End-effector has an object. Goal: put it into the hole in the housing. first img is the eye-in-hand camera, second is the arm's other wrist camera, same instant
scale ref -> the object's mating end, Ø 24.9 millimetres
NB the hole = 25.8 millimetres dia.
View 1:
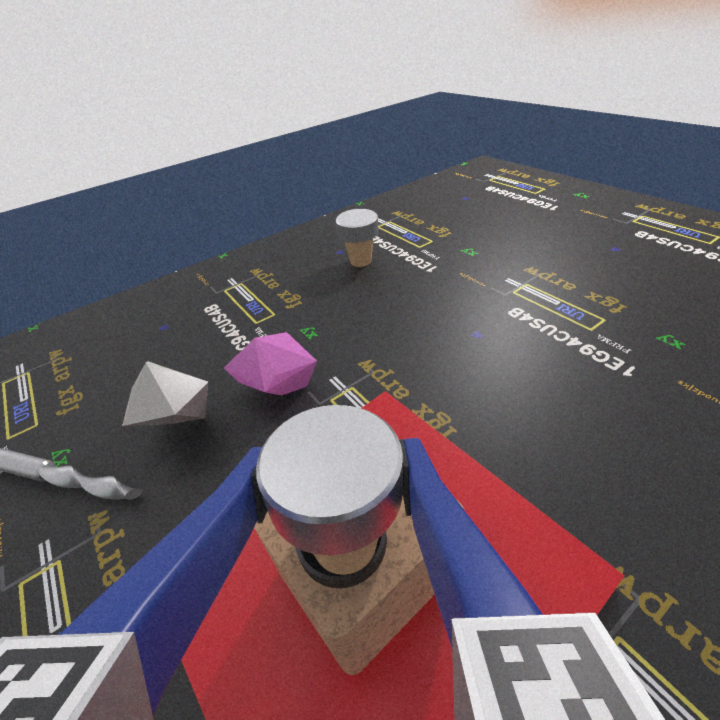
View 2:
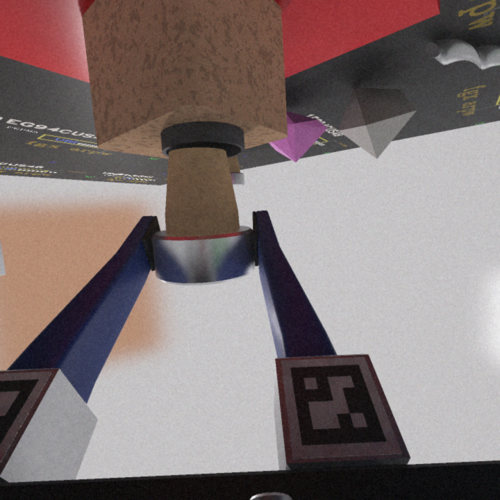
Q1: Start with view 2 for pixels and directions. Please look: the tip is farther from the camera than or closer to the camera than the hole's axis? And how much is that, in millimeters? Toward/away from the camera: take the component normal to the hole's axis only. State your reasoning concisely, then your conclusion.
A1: View 2: tip at (197, 152), hole at (204, 152)
View 1: tip at (345, 542), hole at (339, 531)
Let g be the gap along the axis, d the offset away from view 2's camera, and s the offset to the right in view 2
s ≈ -2.2 mm
In view 2 it looks 0.0 mm out along the axis: 0.97 g + 0.22 d = 0.0
In view 1 it looks -3.3 mm out along the axis: 0.45 g + 0.82 d + 0.36 s = -3.3
Solving: g = 0.8 mm, d = -3.5 mm
So: 3.5 mm closer
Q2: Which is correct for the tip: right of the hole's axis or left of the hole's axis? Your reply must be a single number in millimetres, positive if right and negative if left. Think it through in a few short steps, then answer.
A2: Tip at (197, 152), hole at (204, 152)
Gap along the axis ≈ 0.8 mm
Pushed straight in, it lands at (197, 150)
Its miss has a component of 6.7 px left
Scale that way ≈ 2.97 px/mm
Offset = 6.7 / 2.97 = 2.3 mm
So: -2.3
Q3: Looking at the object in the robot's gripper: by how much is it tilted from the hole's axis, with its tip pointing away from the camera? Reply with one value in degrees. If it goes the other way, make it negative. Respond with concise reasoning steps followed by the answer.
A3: If it were straight, the object would be seen about 77° from end-on
It's seen about 81° from end-on
Its rear end leans 81 - 77 = 4° farther from the camera, so its tip points closer to the camera
So: -4
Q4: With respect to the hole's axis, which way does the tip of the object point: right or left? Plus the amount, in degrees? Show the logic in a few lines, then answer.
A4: Tip at (197, 152)
30 mm back along its center line: (204, 241)
If it were straight, that would be at (205, 241)
The difference has a component of 0.9 px left
At about 2.9 px/mm, that's 0.9 / 2.9 = 0.3 mm
Its rear end leans asin(0.3 / 30) = 1° that way, so its tip points right
So: 1 deg right
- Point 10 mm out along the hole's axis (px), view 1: (335, 516)
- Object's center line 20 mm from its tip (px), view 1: (338, 504)
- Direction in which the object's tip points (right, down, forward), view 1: [0.07, 0.78, 0.62]
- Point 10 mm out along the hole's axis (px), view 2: (206, 181)
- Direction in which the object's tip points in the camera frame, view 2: [-0.05, -0.98, -0.18]
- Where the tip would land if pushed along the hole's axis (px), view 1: (345, 543)
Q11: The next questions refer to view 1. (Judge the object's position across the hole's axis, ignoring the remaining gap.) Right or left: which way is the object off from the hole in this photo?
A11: It's off to the right.
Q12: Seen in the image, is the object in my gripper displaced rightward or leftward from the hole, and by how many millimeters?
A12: Rightward, 0.7 mm
